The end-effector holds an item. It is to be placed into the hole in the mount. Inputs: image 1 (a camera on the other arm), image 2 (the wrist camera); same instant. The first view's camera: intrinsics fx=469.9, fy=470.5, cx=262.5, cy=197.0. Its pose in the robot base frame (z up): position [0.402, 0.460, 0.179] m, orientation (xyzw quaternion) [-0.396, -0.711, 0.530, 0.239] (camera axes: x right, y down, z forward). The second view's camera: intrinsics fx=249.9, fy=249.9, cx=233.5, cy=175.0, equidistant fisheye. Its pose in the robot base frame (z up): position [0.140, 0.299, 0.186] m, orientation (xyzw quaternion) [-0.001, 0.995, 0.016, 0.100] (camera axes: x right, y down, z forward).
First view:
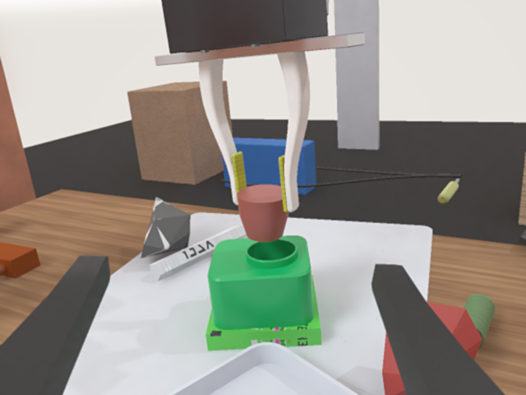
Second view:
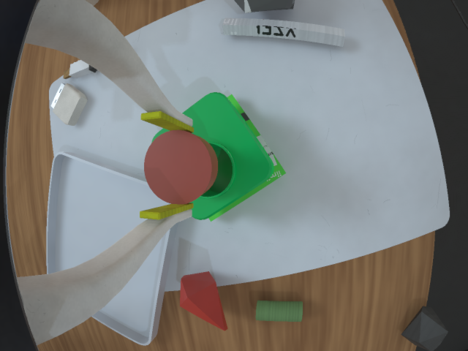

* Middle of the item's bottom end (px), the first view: (264, 233)
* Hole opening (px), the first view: (271, 249)
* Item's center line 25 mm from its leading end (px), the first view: (263, 196)
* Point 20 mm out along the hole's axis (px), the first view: (269, 220)
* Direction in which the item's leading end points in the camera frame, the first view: [0.04, 0.94, 0.35]
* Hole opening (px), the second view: (206, 170)
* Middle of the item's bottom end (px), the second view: (197, 164)
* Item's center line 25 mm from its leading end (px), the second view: (177, 167)
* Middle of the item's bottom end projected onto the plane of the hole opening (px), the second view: (203, 165)
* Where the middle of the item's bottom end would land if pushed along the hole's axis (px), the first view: (266, 249)
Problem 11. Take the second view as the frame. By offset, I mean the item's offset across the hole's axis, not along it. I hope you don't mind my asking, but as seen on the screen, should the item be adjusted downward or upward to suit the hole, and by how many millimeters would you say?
Downward, 2.9 mm
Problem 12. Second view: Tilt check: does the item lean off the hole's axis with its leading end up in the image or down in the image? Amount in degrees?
Up, 3°
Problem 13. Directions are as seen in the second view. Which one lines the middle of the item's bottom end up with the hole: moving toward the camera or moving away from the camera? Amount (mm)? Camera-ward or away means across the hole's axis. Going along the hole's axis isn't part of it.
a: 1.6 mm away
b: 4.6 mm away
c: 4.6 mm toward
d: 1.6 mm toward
d
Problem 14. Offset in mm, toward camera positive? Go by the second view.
-1.6 mm
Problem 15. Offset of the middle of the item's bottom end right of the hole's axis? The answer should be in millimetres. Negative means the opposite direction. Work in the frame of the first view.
-3.3
